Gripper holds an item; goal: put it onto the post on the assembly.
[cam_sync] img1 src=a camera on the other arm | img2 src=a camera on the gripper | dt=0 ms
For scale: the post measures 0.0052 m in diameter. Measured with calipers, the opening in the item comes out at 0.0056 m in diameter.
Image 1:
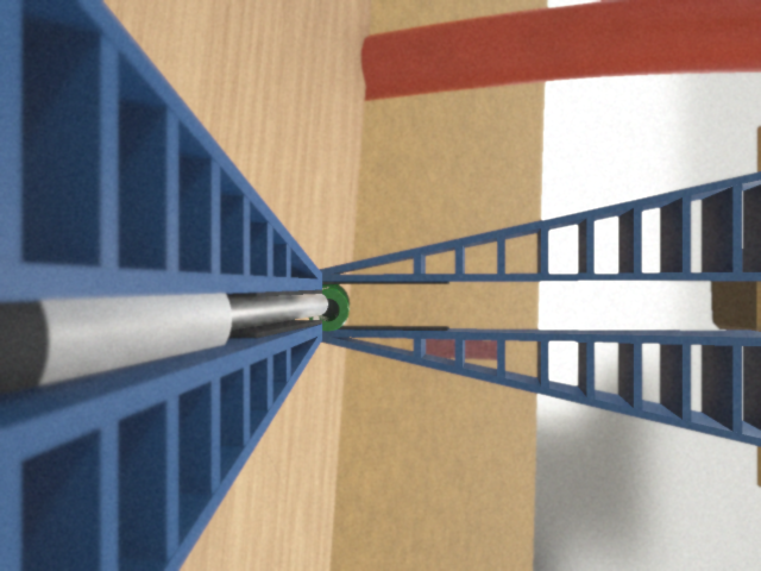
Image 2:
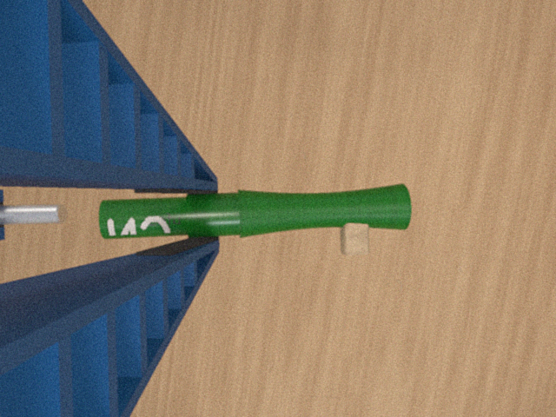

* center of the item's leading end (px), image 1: (328,310)
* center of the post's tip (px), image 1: (317,304)
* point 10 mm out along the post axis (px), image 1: (328,303)
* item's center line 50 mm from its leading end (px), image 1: (327,301)
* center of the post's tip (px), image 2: (62,213)
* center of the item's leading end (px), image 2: (103,219)
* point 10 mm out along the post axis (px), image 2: (98,213)
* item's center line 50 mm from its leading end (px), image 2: (292,211)
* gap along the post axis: 11.2 mm
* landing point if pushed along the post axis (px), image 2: (63,220)
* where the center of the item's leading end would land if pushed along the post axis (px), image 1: (315,311)
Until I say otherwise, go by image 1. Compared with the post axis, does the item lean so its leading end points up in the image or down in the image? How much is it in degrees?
down, 2.8°
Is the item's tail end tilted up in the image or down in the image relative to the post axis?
up
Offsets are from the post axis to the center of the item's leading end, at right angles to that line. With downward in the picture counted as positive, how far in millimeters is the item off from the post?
+1.7 mm
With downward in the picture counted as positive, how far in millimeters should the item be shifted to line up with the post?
-1.7 mm
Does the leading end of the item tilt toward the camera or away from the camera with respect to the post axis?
toward
